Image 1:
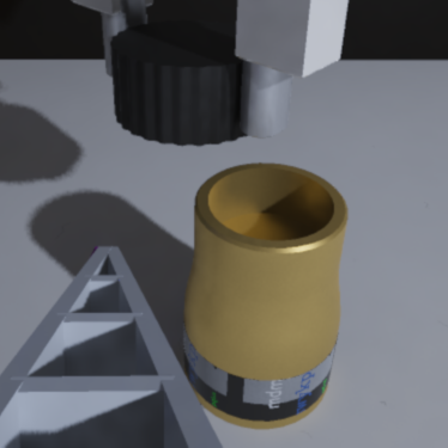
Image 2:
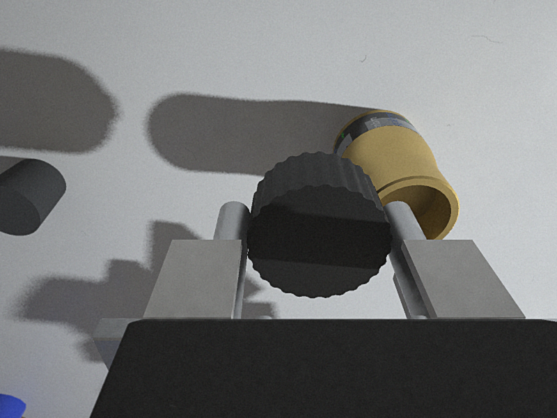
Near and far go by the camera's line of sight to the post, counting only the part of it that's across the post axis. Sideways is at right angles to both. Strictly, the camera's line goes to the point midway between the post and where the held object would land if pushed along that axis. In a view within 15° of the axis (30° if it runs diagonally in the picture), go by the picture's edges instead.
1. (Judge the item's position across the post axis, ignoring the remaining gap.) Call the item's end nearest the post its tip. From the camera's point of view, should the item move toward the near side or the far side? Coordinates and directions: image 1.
Toward the near side.
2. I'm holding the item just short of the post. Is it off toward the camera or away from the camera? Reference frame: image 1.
It's off away from the camera.
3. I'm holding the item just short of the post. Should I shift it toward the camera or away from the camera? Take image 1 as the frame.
I should shift it toward the camera.
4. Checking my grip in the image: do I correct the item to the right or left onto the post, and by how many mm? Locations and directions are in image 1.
Right, 25.3 mm
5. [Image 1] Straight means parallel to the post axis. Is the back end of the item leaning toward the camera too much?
No
